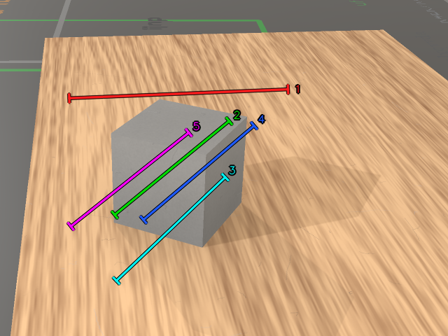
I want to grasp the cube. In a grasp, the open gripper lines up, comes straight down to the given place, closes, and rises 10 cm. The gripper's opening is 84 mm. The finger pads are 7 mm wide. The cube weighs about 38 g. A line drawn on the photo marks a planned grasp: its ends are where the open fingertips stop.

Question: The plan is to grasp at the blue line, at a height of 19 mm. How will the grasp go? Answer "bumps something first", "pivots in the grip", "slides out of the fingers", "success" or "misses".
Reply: success
